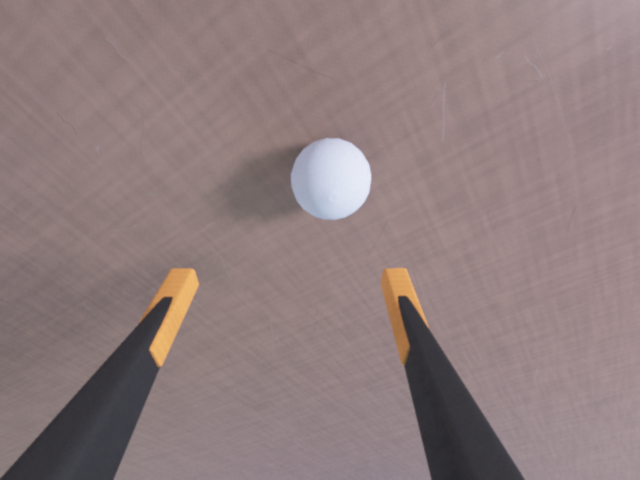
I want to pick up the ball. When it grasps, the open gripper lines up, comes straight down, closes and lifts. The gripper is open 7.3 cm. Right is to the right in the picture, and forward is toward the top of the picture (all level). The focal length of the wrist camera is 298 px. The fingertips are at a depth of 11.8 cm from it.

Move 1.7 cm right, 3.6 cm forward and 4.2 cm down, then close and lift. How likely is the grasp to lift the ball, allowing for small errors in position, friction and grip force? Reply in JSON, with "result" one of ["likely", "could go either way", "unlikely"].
{"result": "could go either way"}

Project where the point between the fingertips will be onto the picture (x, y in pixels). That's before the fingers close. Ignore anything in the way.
[329, 151]
